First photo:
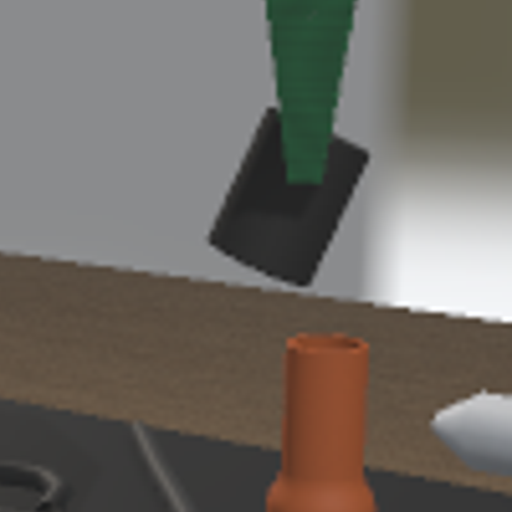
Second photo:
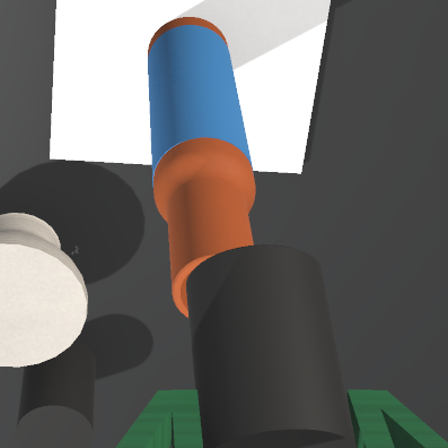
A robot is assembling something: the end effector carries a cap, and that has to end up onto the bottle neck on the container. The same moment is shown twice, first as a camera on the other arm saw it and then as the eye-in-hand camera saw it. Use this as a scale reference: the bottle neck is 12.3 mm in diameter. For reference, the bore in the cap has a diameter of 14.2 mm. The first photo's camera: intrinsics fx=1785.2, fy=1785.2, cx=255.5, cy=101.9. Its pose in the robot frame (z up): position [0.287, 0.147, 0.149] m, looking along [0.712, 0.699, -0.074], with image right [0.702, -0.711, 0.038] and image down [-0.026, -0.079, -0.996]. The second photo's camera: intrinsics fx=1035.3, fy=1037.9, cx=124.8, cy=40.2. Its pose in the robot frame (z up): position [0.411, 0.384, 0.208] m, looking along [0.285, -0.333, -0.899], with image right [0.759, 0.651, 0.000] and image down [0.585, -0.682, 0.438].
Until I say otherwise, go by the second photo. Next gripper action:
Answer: Tilt the cap's back end 22° closer to the camera, pivoting on its leading end. Shift the cap 5.0 mm left and 10.3 mm farther from the camera. Then slide it straight on.
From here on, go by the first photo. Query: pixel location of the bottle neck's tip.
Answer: x=327, y=343
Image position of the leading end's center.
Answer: x=257, y=263
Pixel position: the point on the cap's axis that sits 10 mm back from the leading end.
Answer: x=285, y=202
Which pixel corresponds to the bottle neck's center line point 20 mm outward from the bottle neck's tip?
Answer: x=333, y=209
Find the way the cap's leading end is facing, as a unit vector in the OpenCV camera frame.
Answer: [-0.42, 0.91, 0.05]
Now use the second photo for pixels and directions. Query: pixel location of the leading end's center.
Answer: x=254, y=279
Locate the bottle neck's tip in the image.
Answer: x=216, y=291
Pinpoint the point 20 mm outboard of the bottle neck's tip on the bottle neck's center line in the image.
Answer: x=229, y=400
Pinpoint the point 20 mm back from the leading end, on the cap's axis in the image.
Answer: x=276, y=440
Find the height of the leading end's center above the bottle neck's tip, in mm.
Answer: 10.8 mm
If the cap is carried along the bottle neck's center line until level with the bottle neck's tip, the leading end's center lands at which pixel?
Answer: x=244, y=226
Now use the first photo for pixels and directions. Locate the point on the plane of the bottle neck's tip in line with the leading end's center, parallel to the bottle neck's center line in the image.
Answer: x=255, y=334
